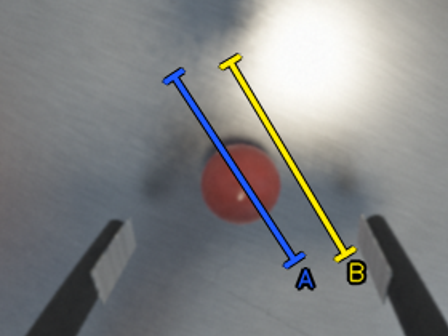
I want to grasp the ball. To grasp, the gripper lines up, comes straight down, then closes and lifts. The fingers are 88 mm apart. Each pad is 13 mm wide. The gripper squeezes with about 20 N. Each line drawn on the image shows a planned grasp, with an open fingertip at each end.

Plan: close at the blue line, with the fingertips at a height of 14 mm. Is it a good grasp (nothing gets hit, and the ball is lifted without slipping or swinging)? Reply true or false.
true
